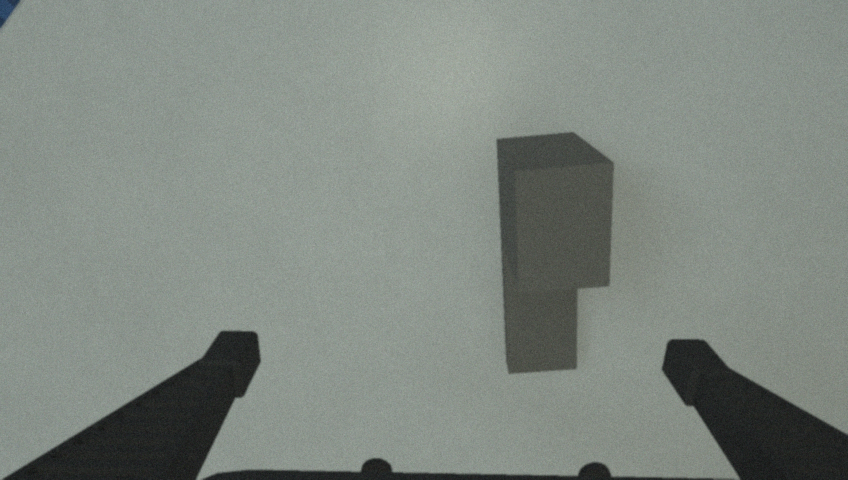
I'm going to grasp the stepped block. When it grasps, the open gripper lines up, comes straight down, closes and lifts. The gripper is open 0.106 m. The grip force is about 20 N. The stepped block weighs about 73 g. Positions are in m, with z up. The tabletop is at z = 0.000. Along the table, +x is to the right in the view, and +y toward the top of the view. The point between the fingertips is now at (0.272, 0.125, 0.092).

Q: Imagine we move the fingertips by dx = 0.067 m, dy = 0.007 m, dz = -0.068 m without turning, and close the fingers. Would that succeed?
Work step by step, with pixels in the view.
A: Open fingertips: (488, 231) and (772, 236)
Their height above the table: 0.023 m
Way in: clear.
The fingers overlap it by 0.027 m from their tips.
Width at the pads: 0.029 m
Once gripped, the pads press on it head-on.
Weight: about 73 g
Center of mass: (546, 230), 0.001 m horizontally from the middle of where it's gripped
The pads can hold that.
Answer: Yes.

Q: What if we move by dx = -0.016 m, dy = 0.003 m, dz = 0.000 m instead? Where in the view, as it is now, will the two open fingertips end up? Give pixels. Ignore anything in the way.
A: (197, 337) and (603, 345)

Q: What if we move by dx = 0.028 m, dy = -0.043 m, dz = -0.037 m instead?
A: (382, 395) and (681, 400)
